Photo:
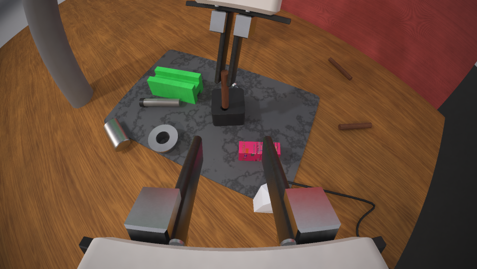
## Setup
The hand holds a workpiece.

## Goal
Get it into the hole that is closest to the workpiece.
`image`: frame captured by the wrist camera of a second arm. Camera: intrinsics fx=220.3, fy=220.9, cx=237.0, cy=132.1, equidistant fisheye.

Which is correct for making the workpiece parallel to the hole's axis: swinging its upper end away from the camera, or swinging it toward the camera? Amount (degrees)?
1° away
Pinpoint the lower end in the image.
(225, 105)
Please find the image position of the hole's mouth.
(224, 107)
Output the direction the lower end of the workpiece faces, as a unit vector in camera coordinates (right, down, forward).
[-0.04, 0.52, 0.85]
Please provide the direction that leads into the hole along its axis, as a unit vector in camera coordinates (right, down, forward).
[-0.01, 0.53, 0.85]
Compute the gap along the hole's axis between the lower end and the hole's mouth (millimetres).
3.2
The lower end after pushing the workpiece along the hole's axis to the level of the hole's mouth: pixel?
(225, 107)
